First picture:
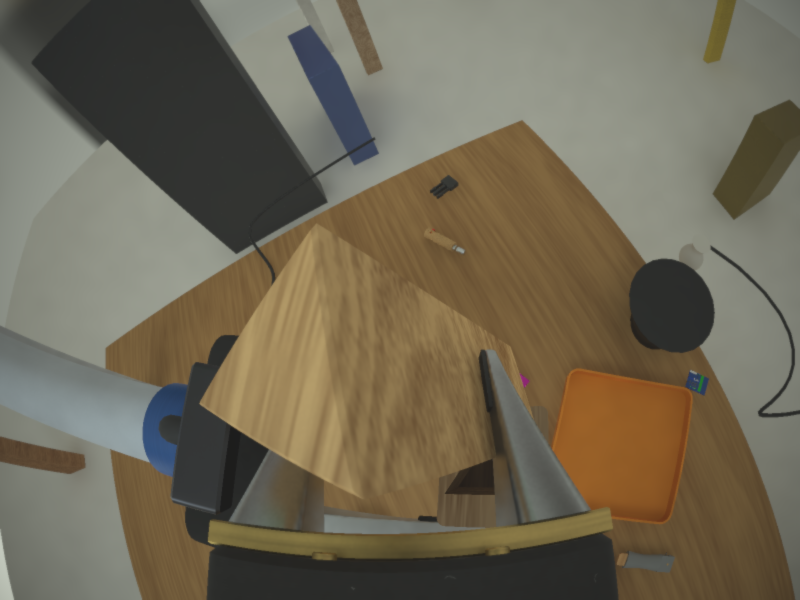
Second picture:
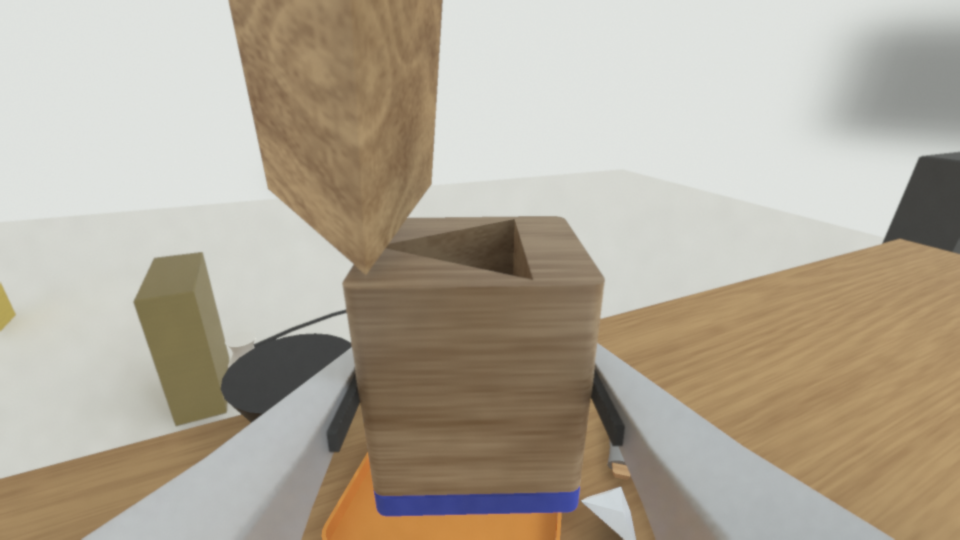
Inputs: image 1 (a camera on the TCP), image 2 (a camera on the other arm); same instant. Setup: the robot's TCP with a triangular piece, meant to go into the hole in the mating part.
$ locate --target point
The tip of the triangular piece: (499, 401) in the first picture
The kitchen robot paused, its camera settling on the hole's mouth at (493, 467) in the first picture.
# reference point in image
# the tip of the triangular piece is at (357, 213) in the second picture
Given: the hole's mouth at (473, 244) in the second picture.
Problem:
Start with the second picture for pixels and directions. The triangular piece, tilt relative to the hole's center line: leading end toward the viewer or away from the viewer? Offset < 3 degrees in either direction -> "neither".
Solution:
Away
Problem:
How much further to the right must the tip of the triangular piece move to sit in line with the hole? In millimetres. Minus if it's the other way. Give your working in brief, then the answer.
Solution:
Leading end at (357, 213), hole at (473, 244)
Gap along the axis ≈ 8.0 mm
Pushed straight in, it lands at (361, 243)
Its miss has a component of 111.9 px to the left
Scale that way ≈ 3.9 px/mm
Offset = 111.9 / 3.9 = 28.7 mm
So: 28.7
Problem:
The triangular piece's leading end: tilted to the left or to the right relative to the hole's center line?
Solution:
Left
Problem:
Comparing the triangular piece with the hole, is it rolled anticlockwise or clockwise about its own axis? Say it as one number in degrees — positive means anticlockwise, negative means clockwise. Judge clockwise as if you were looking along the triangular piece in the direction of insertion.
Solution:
-14
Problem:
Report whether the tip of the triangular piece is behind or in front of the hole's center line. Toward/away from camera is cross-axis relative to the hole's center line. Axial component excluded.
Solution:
Behind
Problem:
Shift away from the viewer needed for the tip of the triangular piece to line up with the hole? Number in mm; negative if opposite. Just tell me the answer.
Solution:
-6.1
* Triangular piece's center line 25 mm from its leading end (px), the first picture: (481, 399)
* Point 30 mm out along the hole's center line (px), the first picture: (492, 468)
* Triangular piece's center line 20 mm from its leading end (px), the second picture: (352, 138)
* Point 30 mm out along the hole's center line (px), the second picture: (471, 122)
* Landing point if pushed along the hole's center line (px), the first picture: (499, 404)
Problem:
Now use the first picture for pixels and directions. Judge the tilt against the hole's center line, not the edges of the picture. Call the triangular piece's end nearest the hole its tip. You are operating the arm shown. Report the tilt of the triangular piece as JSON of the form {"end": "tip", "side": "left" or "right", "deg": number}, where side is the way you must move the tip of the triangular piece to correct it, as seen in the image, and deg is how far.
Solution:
{"end": "tip", "side": "left", "deg": 16}
